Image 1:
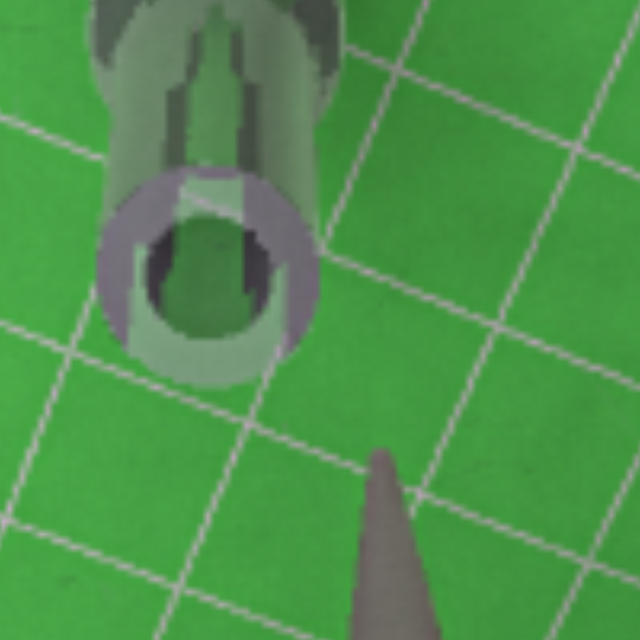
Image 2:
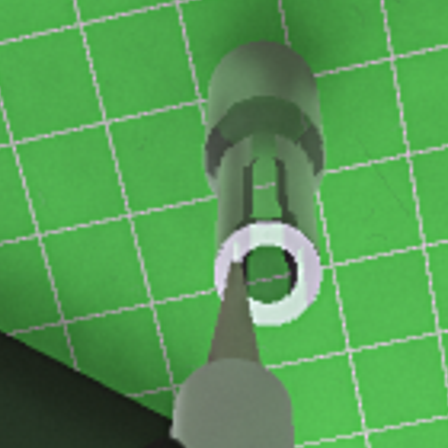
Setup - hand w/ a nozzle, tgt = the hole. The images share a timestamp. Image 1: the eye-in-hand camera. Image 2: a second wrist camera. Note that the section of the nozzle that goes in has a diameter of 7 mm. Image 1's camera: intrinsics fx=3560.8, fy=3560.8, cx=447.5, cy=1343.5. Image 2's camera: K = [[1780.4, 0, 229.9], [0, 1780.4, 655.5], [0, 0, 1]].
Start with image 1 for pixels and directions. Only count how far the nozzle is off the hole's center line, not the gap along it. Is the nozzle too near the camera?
No
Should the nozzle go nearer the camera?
Yes
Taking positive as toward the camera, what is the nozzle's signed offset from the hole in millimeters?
-2 mm
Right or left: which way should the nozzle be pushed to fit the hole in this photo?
It should be pushed to the left.
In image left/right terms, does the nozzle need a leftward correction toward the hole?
Yes
